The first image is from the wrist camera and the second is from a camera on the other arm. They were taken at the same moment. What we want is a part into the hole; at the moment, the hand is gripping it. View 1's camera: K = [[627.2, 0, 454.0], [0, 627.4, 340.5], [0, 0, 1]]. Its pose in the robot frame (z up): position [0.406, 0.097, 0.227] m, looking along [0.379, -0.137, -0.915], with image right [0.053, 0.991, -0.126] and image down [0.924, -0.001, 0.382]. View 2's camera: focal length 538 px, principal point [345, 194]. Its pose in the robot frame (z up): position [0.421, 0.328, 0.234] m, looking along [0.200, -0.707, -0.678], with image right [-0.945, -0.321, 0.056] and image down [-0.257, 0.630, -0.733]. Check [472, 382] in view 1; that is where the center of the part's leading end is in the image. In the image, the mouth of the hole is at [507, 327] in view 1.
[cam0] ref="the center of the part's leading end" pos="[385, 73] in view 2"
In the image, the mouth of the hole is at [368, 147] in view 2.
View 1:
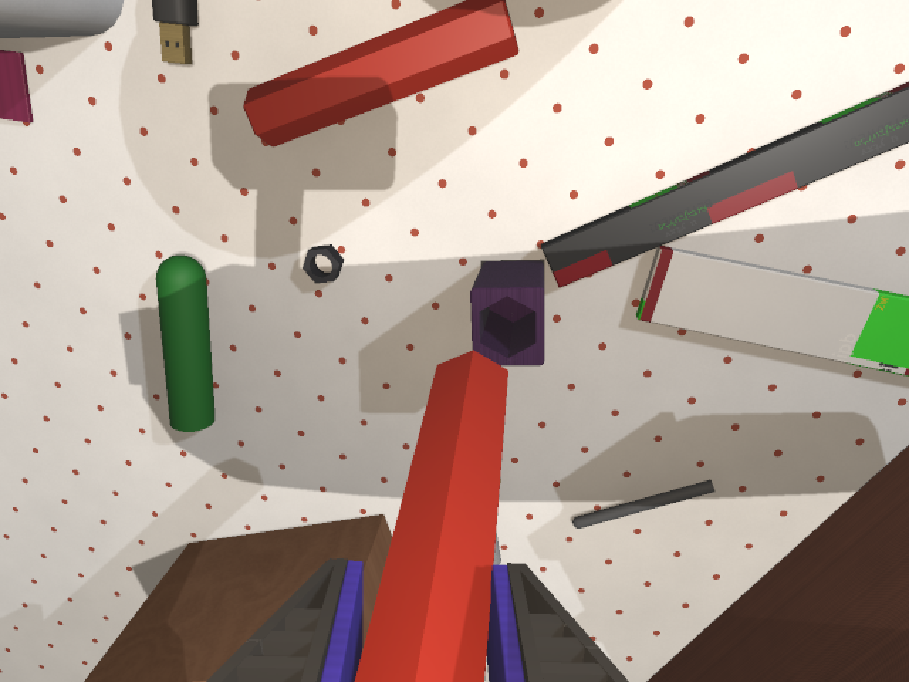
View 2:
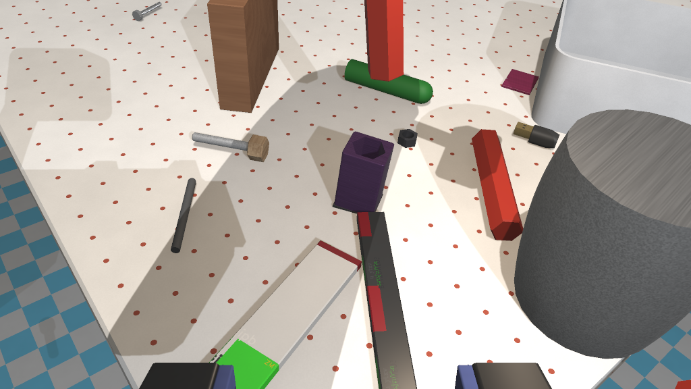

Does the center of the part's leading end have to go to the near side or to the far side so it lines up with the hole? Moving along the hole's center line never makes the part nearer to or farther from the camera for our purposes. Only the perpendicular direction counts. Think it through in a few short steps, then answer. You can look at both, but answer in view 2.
View 2: tip at [385, 73], hole at [368, 147]
View 1: tip at [472, 382], hole at [507, 327]
Let g be the gap along the axis, d the offset away from view 2's camera, and s the offset to the right in view 2
s ≈ 1.0 mm
In view 2 it looks 40.0 mm out along the axis: 0.78 g + 0.62 d = 40.0
In view 1 it looks -6.3 mm across the axis (right is positive): -0.94 d - 0.34 s = -6.3
Solving: g = 46.2 mm, d = 6.3 mm
Final answer: Near side

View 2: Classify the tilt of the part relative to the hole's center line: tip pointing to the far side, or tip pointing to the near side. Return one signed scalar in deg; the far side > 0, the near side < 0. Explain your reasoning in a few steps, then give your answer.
If it were straight, the part would be seen about 60° from end-on
It's seen about 62° from end-on
Its tail end leans 62 - 60 = 2° to the far side, so its tip points to the near side
Final answer: -2

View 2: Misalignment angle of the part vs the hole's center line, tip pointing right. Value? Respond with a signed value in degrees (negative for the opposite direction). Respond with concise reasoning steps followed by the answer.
Tip at [385, 73]
30 mm back along its center line: [383, 18]
If it were straight, that would be at [396, 20]
The difference has a component of 12.8 px left
At about 2.04 px/mm, that's 12.8 / 2.04 = 6.3 mm
Its tail end leans asin(6.3 / 30) = 12° that way, so its tip points right
Final answer: +12

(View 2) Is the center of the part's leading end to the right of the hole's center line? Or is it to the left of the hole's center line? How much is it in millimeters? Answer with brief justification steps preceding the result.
Tip at [385, 73], hole at [368, 147]
Gap along the axis ≈ 46.0 mm
Pushed straight in, it lands at [371, 141]
Its miss has a component of 1.7 px right
Scale that way ≈ 1.71 px/mm
Offset = 1.7 / 1.71 = 1.0 mm
Final answer: Right, 1.0 mm
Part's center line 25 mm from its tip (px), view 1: [461, 449]
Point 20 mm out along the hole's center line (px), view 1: [504, 348]
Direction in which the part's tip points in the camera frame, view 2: [0.08, 0.76, 0.64]
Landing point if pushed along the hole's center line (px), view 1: [487, 328]
